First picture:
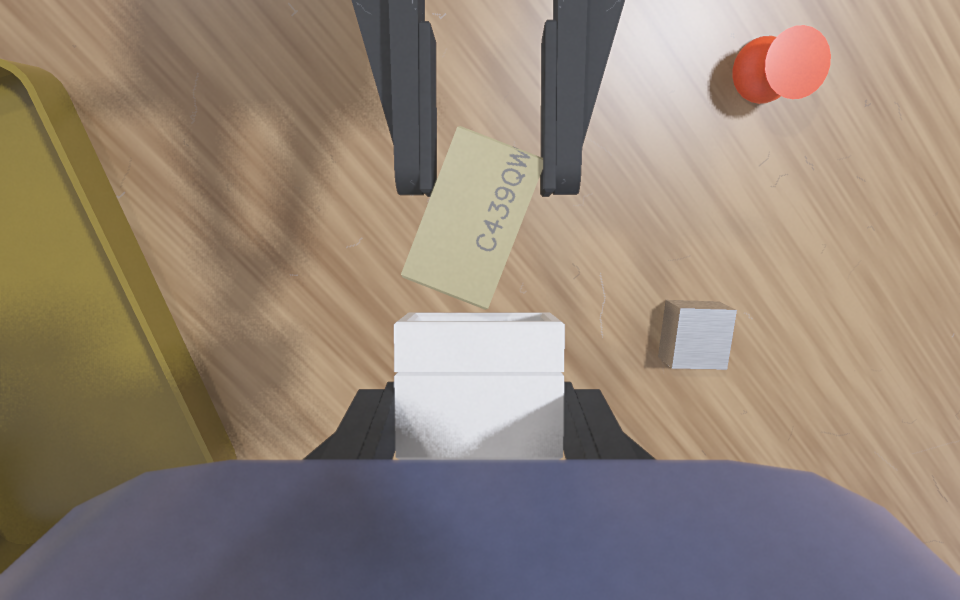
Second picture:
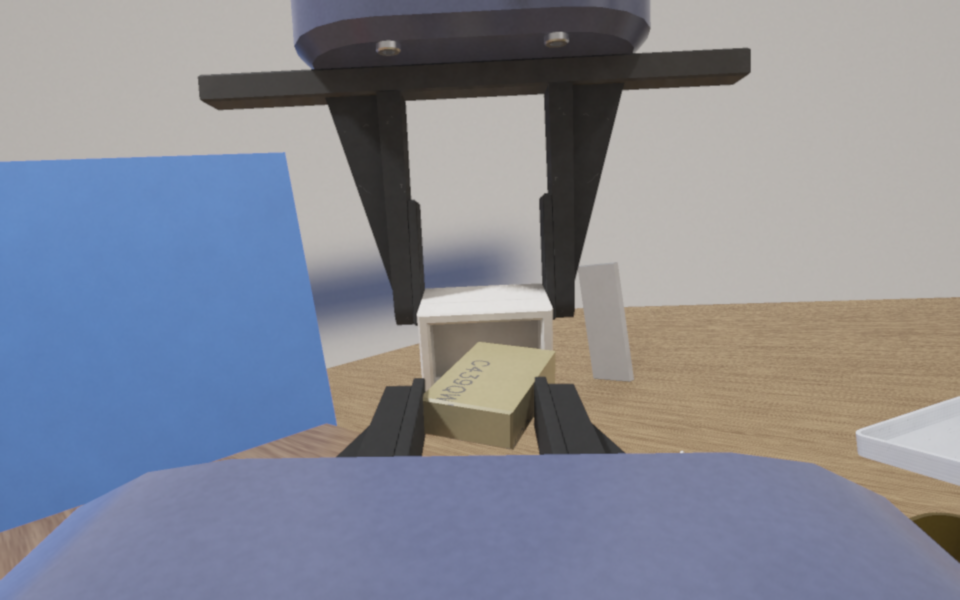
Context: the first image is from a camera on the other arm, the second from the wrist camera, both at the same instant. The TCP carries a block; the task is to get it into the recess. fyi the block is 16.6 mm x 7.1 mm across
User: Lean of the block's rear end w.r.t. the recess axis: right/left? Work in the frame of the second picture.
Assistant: left

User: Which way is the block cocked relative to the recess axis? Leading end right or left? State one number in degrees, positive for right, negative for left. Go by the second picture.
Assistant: +21

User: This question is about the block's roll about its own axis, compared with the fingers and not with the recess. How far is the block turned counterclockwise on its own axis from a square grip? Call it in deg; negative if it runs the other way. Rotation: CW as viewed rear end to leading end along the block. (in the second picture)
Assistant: 0

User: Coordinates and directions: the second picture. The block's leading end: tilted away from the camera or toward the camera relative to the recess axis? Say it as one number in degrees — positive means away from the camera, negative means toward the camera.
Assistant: 0

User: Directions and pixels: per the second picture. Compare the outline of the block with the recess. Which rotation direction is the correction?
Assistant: Counterclockwise

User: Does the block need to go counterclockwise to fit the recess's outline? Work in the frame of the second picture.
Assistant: Yes

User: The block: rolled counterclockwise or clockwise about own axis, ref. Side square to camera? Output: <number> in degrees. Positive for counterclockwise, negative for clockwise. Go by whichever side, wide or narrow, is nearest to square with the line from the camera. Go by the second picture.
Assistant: +36
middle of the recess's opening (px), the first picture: (479, 316)
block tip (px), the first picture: (445, 293)
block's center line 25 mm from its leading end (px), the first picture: (494, 164)
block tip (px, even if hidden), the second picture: (516, 361)
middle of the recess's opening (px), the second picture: (486, 354)
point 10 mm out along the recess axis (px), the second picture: (487, 371)
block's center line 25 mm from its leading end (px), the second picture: (473, 414)
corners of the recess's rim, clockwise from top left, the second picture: (429, 325), (540, 320), (542, 382), (433, 387)
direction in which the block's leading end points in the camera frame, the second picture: [0.36, -0.29, 0.89]
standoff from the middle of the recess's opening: 4.3 mm
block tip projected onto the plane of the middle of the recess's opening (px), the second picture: (515, 354)
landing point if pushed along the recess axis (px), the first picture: (445, 316)
